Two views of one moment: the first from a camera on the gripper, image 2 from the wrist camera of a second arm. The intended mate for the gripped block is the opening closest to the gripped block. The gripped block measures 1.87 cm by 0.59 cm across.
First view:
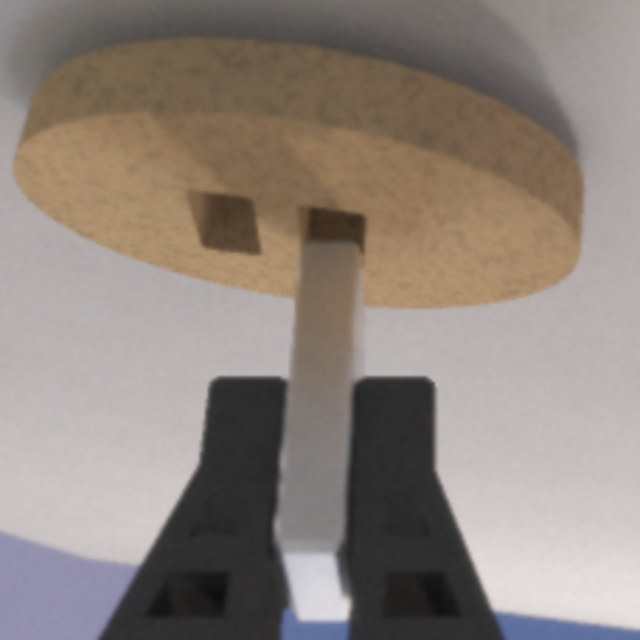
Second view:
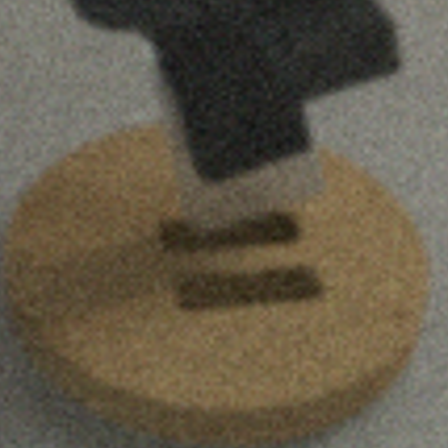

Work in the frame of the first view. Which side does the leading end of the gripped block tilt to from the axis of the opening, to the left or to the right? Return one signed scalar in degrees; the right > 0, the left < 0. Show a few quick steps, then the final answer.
Leading end at (335, 283)
20 mm back along its center line: (323, 476)
If it were straight, that would be at (301, 488)
The difference has a component of 18.5 px to the right
At about 10.57 px/mm, that's 18.5 / 10.57 = 1.8 mm
Its back end leans asin(1.8 / 20) = 5° that way, so its leading end points to the left
Final answer: -5
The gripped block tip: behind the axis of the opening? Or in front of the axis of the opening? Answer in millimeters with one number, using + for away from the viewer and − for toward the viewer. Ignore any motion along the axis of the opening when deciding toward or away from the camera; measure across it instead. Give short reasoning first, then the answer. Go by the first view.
The first view: leading end at (335, 283), opening at (332, 239)
The second view: leading end at (256, 206), opening at (229, 231)
Let g be the gap along the axis, d the offset away from the first view's camera, and s the offset to the right in the first view
s ≈ 1.0 mm
In the first view it looks 4.4 mm out along the axis: 0.96 g + 0.29 d = 4.4
In the second view it looks 3.3 mm across the axis (right is positive): 0.97 d - 0.24 s = 3.3
Solving: g = 3.5 mm, d = 3.6 mm
Final answer: +3.6
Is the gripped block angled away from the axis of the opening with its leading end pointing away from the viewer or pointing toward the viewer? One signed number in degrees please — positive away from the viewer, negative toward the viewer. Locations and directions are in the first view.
+15
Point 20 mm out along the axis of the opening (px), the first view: (298, 443)
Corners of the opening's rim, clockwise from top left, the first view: (297, 204), (367, 214), (363, 270), (302, 262)
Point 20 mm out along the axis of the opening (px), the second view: (241, 117)
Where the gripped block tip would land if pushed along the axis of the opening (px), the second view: (254, 225)
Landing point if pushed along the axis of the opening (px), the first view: (340, 251)
